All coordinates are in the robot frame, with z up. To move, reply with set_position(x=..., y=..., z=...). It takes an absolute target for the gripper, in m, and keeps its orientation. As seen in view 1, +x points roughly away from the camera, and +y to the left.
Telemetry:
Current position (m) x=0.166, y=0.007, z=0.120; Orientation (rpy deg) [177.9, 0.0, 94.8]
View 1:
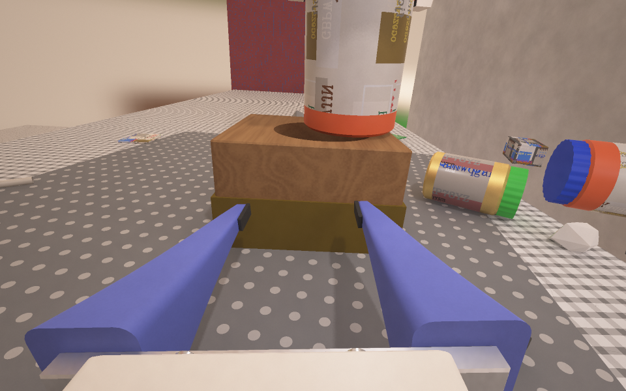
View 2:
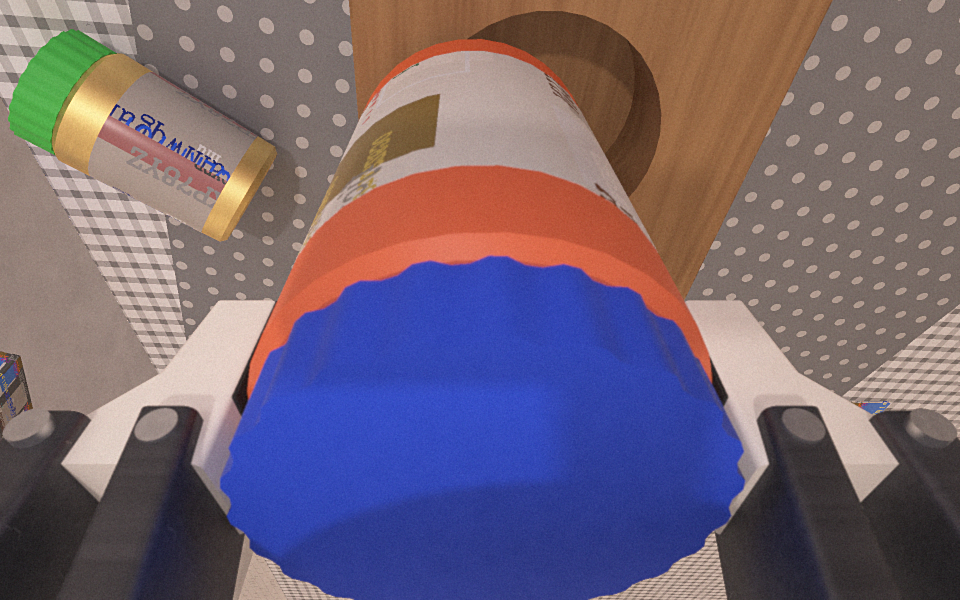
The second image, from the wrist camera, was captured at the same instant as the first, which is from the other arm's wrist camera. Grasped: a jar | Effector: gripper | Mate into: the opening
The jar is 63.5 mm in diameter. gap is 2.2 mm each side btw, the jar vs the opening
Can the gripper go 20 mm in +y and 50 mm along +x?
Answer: set_position(x=0.216, y=0.027, z=0.120)
